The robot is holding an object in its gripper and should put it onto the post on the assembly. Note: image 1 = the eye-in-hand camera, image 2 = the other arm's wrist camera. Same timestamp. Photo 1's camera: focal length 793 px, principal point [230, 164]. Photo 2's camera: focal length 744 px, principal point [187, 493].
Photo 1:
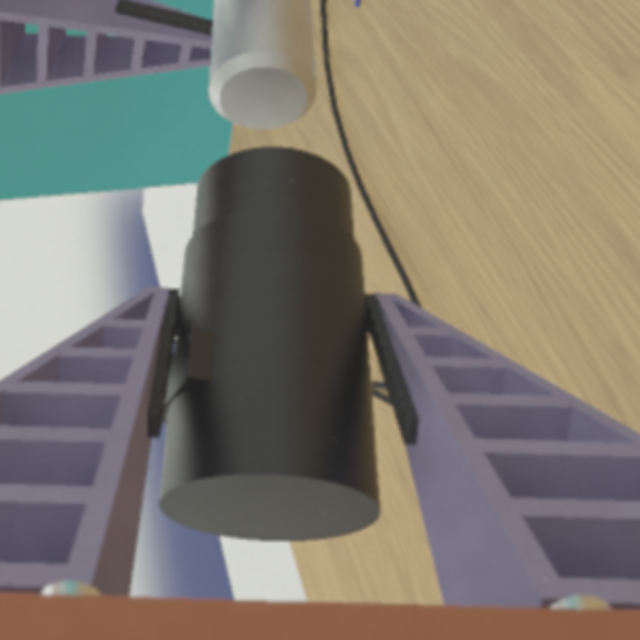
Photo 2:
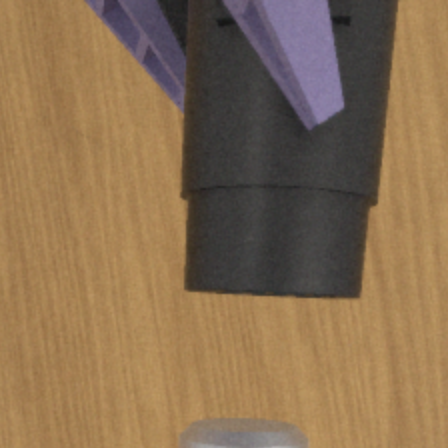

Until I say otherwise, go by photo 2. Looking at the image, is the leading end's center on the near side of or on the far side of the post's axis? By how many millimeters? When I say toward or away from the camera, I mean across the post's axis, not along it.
Far side, 2.9 mm
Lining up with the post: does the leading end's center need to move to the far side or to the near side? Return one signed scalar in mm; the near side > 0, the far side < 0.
2.9
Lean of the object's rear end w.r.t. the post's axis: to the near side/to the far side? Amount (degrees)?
Near side, 1°
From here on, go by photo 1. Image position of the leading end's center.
[273, 195]
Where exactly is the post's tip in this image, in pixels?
[263, 99]
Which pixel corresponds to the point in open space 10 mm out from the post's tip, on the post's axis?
[263, 137]
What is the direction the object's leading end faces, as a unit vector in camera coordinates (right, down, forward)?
[0.05, -0.77, 0.64]
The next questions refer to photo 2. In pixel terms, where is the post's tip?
[244, 424]
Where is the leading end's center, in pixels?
[271, 295]
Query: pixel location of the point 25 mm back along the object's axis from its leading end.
[283, 123]
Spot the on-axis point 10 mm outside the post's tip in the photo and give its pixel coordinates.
[246, 362]
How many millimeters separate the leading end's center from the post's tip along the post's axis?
20.5 mm
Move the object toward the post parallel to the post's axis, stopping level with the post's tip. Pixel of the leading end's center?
[265, 423]
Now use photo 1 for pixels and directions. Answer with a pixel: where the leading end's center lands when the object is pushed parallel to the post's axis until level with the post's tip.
[272, 114]
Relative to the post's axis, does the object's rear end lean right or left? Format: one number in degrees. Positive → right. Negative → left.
-1
